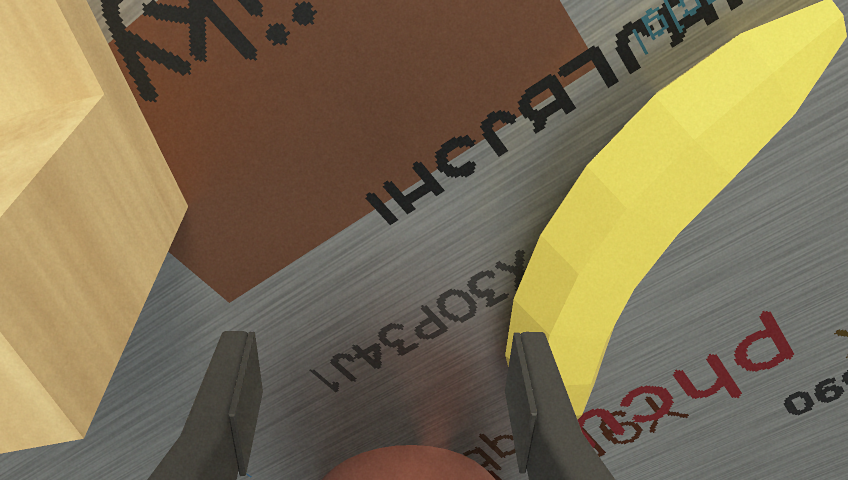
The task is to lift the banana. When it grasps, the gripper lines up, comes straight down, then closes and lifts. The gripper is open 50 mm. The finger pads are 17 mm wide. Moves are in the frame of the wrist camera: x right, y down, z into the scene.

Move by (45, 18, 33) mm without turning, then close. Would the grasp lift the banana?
No.

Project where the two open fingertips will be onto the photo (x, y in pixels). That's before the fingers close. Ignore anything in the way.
(475, 412) and (673, 412)

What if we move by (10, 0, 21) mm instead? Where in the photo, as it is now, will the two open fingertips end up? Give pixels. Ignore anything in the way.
(323, 345) and (538, 346)
